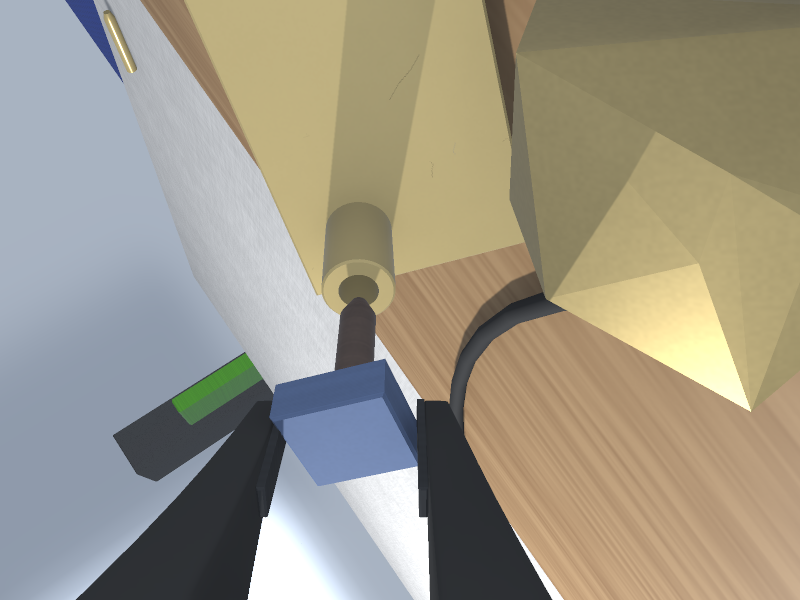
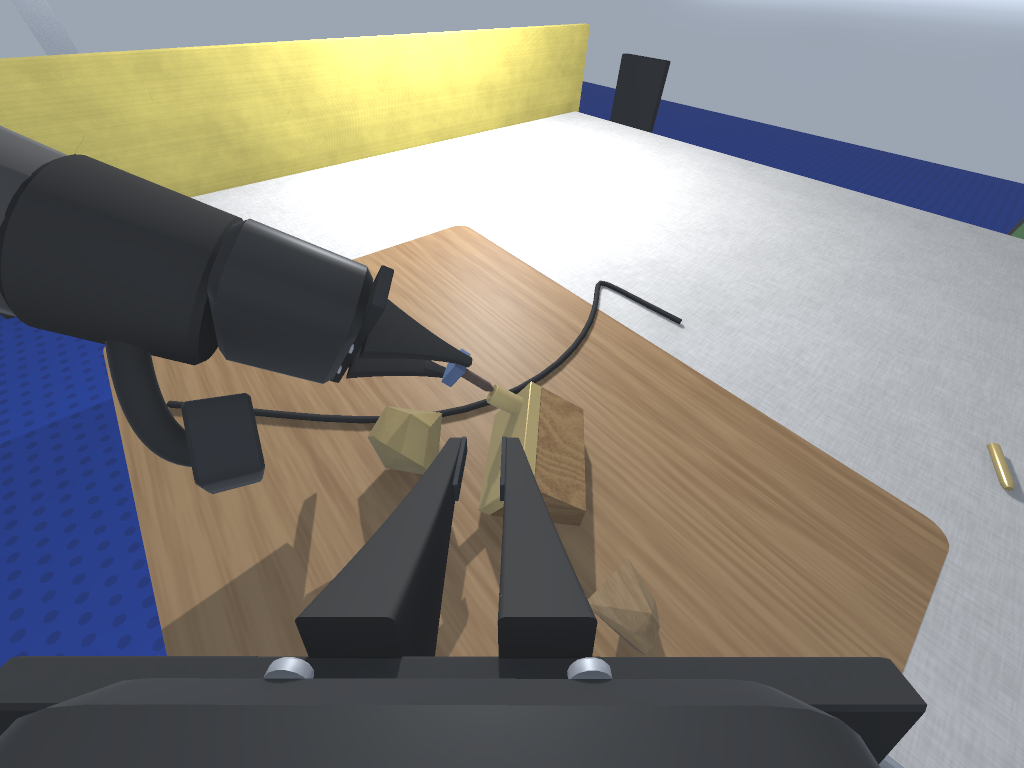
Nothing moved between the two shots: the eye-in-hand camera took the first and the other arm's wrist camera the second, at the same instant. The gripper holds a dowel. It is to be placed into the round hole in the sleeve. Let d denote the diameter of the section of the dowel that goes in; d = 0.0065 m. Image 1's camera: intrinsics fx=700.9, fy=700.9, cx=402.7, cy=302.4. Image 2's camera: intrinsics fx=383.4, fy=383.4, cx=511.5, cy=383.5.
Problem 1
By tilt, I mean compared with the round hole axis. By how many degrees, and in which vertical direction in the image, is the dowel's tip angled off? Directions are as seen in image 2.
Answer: 4° down

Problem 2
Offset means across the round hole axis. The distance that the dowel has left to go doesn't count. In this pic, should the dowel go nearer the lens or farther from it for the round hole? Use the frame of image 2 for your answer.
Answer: Nearer

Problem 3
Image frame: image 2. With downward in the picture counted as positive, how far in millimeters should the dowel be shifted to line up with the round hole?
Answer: +2.3 mm

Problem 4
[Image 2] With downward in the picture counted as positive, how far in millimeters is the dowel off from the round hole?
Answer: -2.3 mm

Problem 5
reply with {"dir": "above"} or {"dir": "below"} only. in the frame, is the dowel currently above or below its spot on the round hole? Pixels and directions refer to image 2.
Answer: {"dir": "above"}
